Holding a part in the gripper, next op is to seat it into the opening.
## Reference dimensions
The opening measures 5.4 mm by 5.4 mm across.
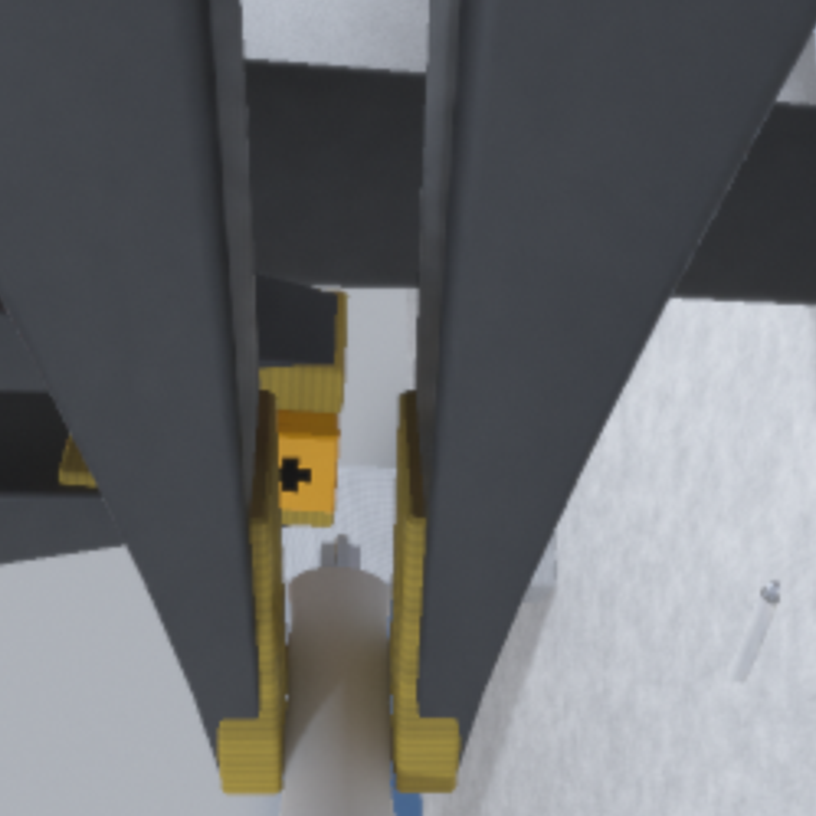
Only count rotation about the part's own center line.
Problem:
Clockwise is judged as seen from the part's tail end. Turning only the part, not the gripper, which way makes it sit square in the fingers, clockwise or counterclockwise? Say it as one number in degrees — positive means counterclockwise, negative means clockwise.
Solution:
+8
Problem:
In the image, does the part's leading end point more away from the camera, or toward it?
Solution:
away
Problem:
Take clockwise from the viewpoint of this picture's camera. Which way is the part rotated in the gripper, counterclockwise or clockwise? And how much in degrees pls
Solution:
8 deg clockwise
